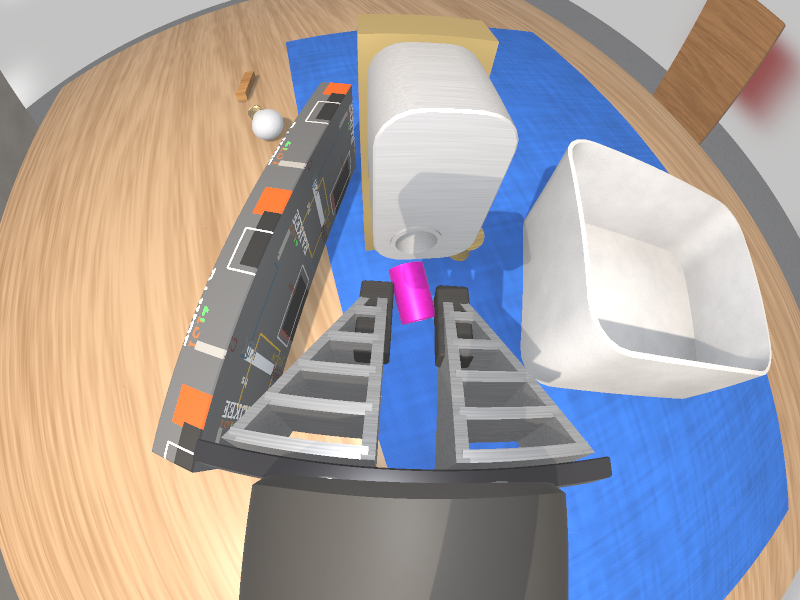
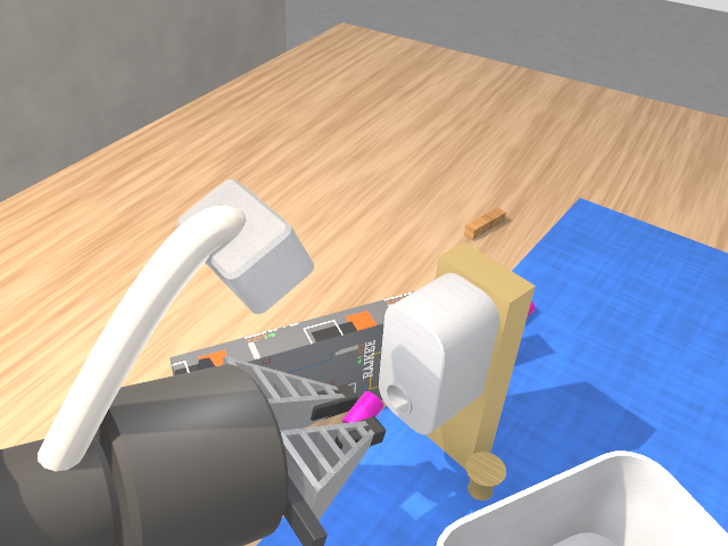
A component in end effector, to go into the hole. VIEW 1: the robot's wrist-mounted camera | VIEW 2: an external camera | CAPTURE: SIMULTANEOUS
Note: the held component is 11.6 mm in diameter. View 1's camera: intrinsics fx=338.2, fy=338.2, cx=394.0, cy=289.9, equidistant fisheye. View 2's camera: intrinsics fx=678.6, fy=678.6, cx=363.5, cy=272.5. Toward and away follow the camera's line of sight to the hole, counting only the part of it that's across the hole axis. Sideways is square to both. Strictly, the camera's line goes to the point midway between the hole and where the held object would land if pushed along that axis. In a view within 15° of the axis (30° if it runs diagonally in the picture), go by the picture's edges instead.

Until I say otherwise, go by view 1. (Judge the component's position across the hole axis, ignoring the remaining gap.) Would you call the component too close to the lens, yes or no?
Yes

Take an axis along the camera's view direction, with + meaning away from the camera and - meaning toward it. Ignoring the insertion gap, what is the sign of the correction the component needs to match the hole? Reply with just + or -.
+

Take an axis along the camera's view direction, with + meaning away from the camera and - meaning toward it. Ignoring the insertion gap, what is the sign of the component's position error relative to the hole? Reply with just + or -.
-

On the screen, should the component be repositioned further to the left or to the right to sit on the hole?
It should be repositioned further to the right.

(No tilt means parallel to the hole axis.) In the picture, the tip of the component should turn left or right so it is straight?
right

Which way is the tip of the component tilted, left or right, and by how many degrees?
Left, 6.9 degrees

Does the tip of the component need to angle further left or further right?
Further right

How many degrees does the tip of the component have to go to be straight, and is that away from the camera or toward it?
16.7°, away from the camera

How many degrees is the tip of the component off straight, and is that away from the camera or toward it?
16.7°, toward the camera
